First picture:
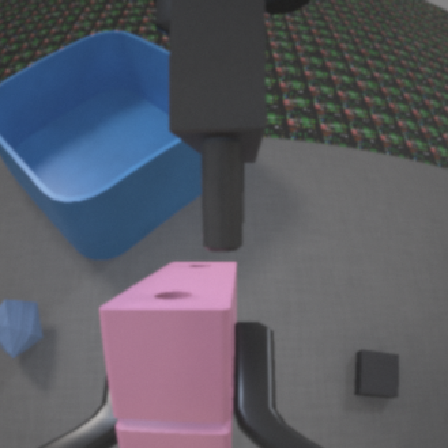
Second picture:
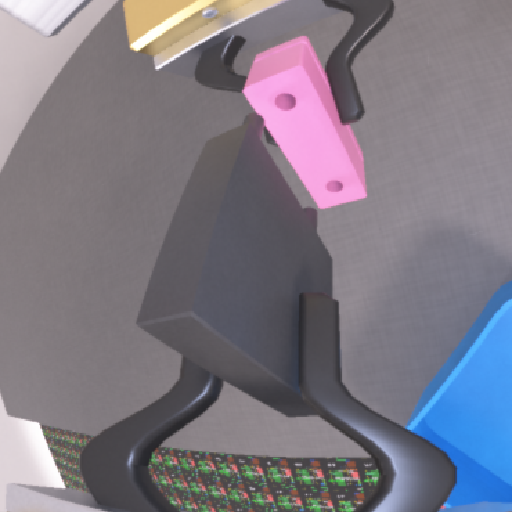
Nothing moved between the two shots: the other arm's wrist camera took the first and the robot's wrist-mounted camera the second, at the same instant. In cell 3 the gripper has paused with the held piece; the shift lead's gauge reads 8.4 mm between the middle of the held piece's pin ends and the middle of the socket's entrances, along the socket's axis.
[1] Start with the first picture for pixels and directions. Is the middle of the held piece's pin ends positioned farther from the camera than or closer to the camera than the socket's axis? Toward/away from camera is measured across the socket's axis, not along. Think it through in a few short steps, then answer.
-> The first picture: leading end at (229, 233), socket at (190, 276)
The second picture: leading end at (284, 170), socket at (312, 147)
Let g be the gap along the axis, d the offset away from the first picture's camera, and s the offset to the right in the first picture
s ≈ 7.4 mm
In the first picture it looks 7.9 mm out along the axis: 0.99 g + 0.15 d - 0.01 s = 7.9
In the second picture it looks 6.6 mm out along the axis: 0.62 g + 0.67 d + 0.4 s = 6.6
Solving: g = 8.4 mm, d = -2.4 mm
So: closer
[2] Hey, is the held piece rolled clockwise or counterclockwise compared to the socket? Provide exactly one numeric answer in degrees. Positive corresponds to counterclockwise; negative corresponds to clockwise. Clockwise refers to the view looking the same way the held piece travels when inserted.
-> -1
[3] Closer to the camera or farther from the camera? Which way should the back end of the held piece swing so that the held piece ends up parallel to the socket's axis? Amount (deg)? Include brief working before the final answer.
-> Leading end at (229, 233)
30 mm back along its center line: (227, 76)
If it were straight, that would be at (231, 81)
The difference has a component of 5.4 px closer to the camera
At about 2.01 px/mm, that's 5.4 / 2.01 = 2.7 mm
Its back end leans asin(2.7 / 30) = 5° that way, so its leading end points farther from the camera
So: 5° farther
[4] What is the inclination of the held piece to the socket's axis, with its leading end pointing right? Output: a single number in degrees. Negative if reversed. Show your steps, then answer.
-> Leading end at (229, 233)
30 mm back along its center line: (227, 76)
If it were straight, that would be at (231, 81)
The difference has a component of 4.4 px left
At about 5.5 px/mm, that's 4.4 / 5.5 = 0.8 mm
Its back end leans asin(0.8 / 30) = 2° that way, so its leading end points right
So: +2
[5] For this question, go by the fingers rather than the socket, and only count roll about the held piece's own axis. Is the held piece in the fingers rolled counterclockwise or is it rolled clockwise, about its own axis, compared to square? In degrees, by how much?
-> 23° counterclockwise
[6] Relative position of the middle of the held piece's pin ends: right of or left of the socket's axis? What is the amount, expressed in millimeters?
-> 7.4 mm right
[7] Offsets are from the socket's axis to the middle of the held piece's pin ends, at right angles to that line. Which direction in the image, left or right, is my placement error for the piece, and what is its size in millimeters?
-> Right, 7.4 mm
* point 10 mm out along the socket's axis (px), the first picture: (189, 225)
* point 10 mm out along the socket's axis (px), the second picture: (311, 170)
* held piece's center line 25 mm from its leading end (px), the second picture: (273, 234)
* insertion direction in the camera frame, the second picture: [0.01, -0.89, 0.46]
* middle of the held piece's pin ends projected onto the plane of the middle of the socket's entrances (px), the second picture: (286, 151)
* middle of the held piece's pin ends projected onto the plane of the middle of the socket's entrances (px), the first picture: (229, 278)
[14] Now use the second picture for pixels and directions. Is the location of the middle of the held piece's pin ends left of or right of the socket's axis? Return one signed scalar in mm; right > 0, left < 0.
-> -7.4
